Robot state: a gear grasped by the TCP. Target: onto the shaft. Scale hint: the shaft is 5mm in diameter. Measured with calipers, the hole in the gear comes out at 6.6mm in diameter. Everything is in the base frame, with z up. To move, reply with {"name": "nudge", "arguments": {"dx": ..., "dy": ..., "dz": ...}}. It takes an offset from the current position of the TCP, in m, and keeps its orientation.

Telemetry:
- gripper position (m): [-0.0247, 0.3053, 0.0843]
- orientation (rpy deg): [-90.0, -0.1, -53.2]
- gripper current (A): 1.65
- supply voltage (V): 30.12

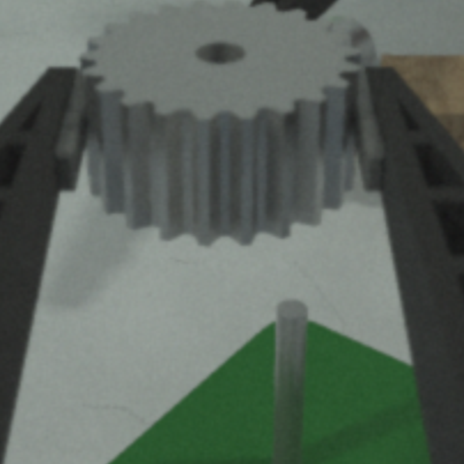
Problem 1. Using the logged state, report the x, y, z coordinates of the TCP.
[-0.0247, 0.3053, 0.0843]
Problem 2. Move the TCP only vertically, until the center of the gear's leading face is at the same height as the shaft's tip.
{"name": "nudge", "arguments": {"dx": 0.0000, "dy": 0.0000, "dz": -0.0331}}
